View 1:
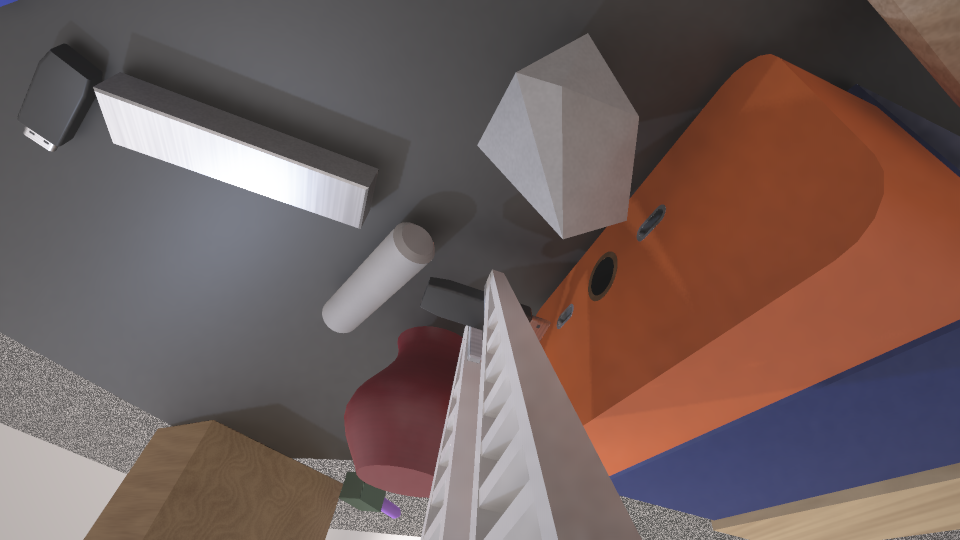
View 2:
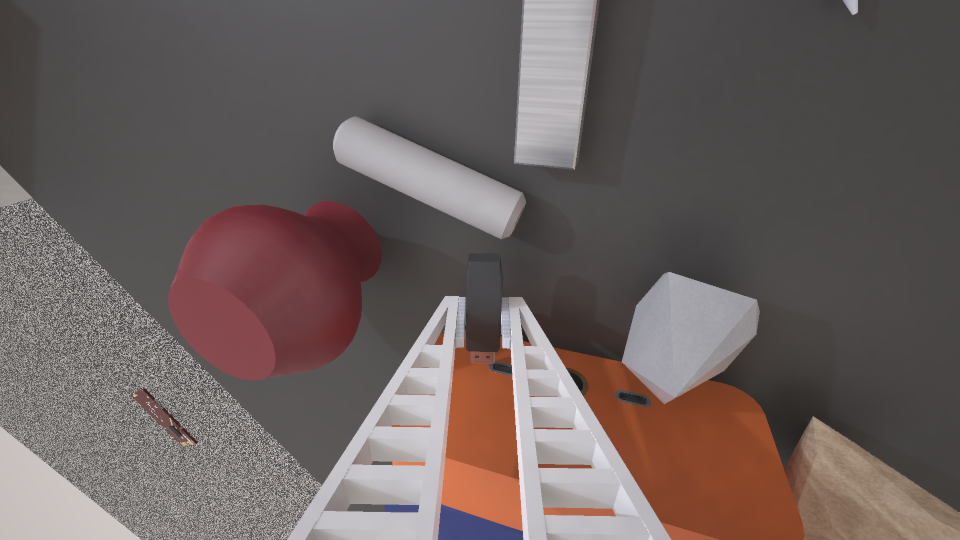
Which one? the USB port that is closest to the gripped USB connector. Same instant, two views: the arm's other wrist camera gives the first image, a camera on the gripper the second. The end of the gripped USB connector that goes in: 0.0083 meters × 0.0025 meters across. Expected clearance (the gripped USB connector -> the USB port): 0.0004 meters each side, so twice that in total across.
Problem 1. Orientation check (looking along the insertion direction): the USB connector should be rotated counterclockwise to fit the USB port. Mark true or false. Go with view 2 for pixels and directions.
False

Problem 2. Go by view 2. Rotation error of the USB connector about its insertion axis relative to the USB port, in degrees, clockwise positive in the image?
-17

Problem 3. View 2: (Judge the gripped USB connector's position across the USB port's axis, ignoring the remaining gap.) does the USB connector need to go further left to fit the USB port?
no

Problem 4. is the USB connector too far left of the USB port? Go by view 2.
yes

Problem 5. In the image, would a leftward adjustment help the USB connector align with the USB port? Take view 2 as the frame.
No

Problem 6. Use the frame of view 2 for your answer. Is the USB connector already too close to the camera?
Yes

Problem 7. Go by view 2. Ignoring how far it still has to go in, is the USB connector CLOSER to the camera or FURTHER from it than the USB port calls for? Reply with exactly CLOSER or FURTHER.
CLOSER
